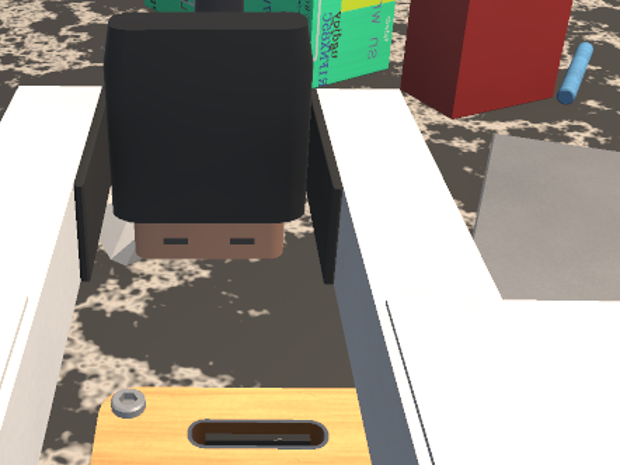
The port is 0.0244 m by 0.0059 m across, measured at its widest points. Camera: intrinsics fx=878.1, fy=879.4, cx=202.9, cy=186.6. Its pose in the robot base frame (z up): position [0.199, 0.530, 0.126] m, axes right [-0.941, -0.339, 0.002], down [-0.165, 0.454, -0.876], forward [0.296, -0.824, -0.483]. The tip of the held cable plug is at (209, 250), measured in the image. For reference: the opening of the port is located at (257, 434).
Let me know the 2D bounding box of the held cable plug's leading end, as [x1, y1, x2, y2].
[134, 241, 283, 260]
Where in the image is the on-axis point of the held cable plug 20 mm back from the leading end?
(208, 141)
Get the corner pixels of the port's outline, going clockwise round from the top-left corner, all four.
(192, 421), (322, 423), (326, 446), (191, 445)
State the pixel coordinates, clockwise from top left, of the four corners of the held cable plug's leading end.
(137, 241), (281, 241), (283, 260), (134, 260)
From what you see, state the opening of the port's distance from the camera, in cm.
16.7 cm
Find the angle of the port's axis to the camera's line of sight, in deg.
46
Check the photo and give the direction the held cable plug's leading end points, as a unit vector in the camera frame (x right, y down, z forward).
[0.01, 0.87, 0.49]
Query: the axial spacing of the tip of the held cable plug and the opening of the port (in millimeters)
38.7
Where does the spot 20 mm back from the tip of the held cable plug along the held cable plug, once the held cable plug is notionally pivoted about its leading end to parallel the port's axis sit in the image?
(209, 140)
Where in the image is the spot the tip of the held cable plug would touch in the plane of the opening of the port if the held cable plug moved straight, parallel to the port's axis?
(208, 426)
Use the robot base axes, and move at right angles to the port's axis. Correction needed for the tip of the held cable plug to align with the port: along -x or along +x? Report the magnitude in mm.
9.2 mm -x
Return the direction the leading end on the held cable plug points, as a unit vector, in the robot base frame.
[0.00, -0.01, -1.00]
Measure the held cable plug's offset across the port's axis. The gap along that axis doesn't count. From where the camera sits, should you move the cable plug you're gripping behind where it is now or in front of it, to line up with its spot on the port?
In front
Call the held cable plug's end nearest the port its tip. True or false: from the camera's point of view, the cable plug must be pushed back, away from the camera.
False
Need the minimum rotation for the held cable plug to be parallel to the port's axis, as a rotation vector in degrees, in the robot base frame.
[1, 0, 0]
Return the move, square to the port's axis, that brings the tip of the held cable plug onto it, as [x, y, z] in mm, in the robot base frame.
[-9.2, -1.4, 0.0]
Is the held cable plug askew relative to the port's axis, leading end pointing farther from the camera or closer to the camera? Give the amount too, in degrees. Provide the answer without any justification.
1° farther
